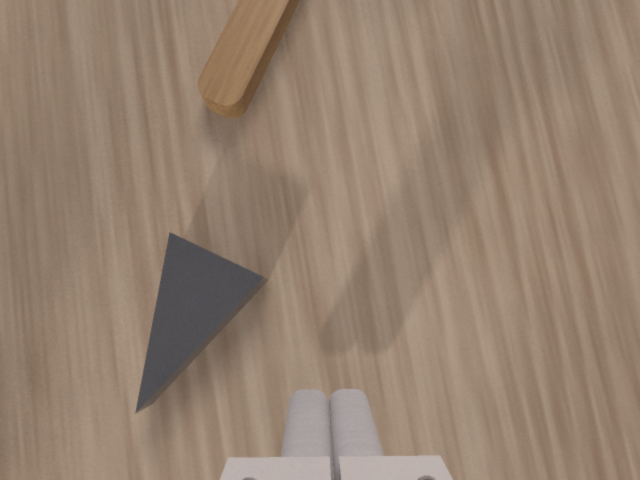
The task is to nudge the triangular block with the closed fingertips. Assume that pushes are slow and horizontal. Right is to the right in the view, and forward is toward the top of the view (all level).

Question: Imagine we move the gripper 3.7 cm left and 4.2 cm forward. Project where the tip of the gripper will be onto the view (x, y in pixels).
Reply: (226, 279)

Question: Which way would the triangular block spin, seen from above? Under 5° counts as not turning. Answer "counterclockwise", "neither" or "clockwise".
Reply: counterclockwise
